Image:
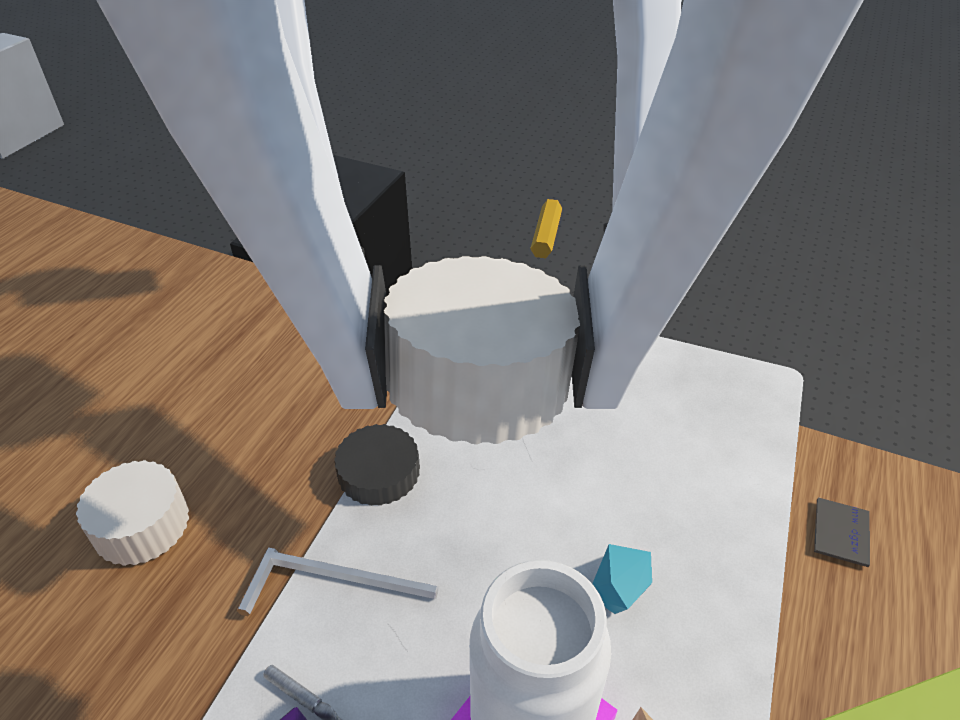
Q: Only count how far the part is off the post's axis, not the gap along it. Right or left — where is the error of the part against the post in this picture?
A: Left

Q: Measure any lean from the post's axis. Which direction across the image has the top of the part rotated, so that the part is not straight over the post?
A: Right

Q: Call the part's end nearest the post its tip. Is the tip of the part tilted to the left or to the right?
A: The tip is tilted to the left.

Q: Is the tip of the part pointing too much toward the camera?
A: Yes

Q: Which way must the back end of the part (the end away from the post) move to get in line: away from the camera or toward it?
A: Toward it

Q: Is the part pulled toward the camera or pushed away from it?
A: pushed
